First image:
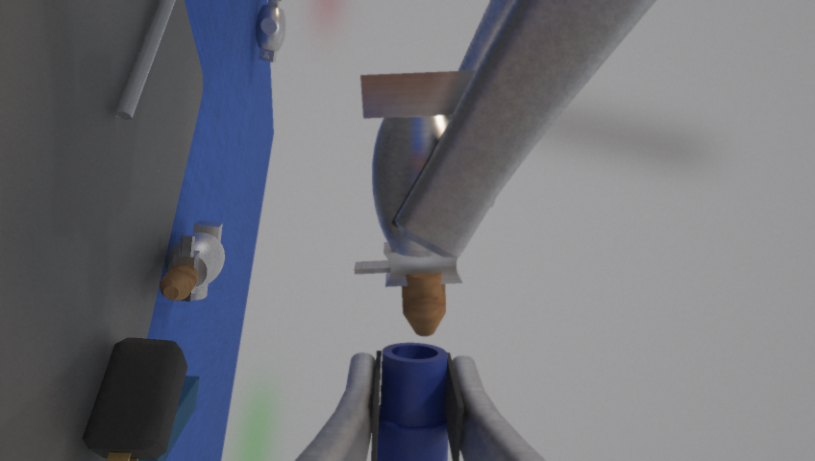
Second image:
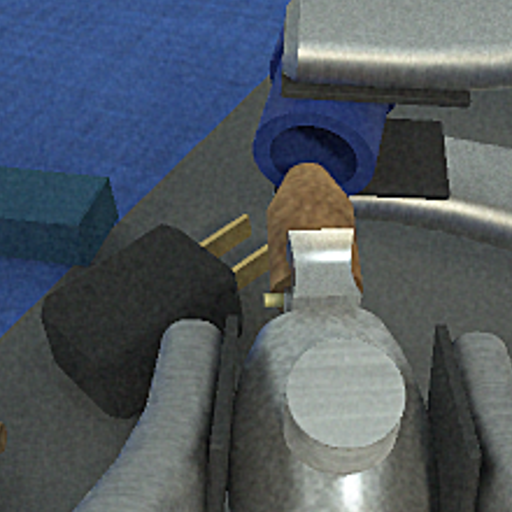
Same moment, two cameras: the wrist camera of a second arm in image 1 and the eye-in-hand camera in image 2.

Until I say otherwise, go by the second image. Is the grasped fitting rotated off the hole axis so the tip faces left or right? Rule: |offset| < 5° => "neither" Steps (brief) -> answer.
Tip at [306, 175]
30 mm back along its center line: [323, 364]
If it were straight, that would be at [258, 348]
The difference has a component of 66.9 px right
At about 7.94 px/mm, that's 66.9 / 7.94 = 8.4 mm
Its rear end leans asin(8.4 / 30) = 16° that way, so its tip points left
Answer: left

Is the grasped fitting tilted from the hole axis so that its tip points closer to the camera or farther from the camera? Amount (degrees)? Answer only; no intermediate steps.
4° closer

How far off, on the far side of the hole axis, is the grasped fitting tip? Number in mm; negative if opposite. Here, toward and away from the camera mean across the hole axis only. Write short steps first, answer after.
The second image: tip at [306, 175], hole at [313, 158]
The first image: tip at [424, 331], hole at [414, 351]
Let g be the gap along the axis, d the offset away from the second image's camera, and s the offset to the right in the second image
s ≈ -0.3 mm
In the second image it looks 2.6 mm out along the axis: 0.73 g + 0.68 d = 2.6
In the first image it looks 2.7 mm across the axis (right is positive): -1.0 d - 0.05 s = 2.7
Solving: g = 6.1 mm, d = -2.7 mm
Answer: -2.7
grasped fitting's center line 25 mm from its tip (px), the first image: [422, 250]
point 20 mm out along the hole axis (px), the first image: [417, 283]
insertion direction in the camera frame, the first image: [-0.04, 1.00, 0.04]
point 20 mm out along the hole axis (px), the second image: [284, 261]
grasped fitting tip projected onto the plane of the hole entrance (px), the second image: [314, 145]
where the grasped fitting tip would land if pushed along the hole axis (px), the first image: [423, 352]
